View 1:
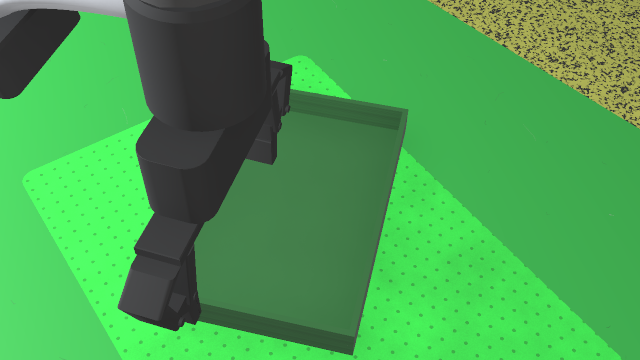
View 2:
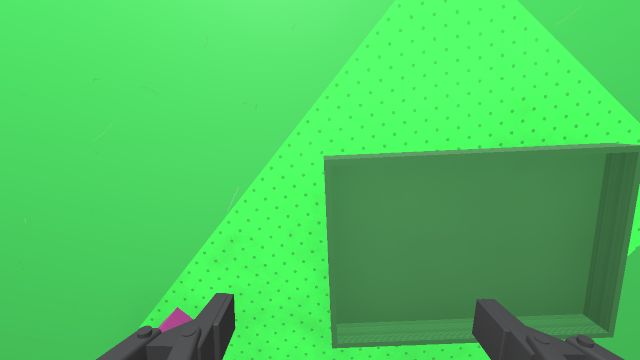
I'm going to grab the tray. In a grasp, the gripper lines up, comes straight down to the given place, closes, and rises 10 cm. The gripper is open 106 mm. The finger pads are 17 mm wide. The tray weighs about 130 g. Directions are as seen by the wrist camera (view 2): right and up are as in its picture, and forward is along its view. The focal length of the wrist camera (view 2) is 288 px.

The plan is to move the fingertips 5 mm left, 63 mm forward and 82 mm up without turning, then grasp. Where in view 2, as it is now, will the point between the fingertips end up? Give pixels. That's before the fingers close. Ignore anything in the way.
(334, 144)

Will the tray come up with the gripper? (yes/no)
no

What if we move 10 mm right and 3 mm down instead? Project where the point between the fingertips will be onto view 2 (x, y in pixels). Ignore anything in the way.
(377, 320)

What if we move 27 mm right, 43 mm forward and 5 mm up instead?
(390, 271)

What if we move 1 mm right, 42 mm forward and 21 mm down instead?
(347, 316)

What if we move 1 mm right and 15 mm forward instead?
(352, 299)
